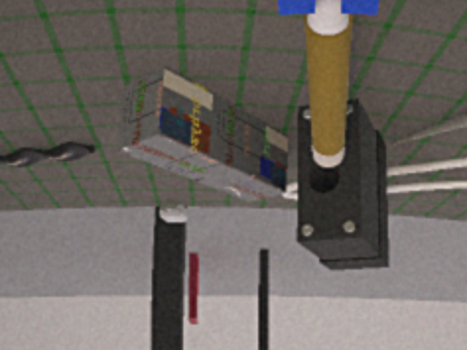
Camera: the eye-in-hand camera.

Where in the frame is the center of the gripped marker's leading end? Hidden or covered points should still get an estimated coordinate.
[328, 153]

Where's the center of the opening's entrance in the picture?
[323, 178]

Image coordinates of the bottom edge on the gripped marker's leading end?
[328, 165]

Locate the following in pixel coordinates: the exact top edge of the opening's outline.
[323, 163]

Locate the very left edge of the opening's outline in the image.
[308, 179]

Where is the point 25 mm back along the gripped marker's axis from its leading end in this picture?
[328, 131]

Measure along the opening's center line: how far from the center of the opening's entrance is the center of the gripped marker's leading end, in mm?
13.3 mm

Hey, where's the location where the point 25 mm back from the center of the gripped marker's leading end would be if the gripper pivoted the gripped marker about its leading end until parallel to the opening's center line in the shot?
[311, 132]

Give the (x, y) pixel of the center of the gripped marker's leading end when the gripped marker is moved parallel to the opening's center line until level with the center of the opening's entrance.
[336, 164]

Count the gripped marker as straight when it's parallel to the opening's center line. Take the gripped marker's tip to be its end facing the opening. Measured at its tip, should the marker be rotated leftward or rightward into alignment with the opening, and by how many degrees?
Rightward, 16°

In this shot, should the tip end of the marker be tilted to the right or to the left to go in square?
It should be tilted to the right.

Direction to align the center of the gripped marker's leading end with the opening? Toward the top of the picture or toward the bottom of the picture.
down

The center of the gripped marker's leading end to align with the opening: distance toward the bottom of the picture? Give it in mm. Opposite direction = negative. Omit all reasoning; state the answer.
6.9

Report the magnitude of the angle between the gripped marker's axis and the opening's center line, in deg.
16
